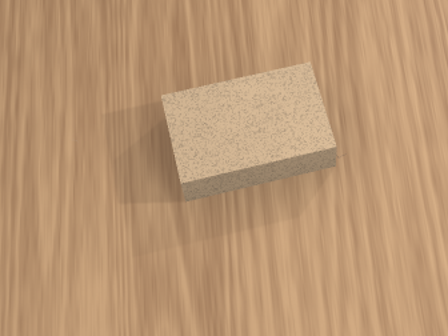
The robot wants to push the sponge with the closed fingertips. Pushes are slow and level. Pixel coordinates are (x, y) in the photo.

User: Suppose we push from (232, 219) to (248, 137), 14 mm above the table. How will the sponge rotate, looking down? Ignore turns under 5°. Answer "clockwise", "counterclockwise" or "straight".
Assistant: straight

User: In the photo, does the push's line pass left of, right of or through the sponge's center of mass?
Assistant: Through it

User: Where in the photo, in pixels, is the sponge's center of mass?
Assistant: (248, 131)

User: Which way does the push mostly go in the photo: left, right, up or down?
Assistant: up
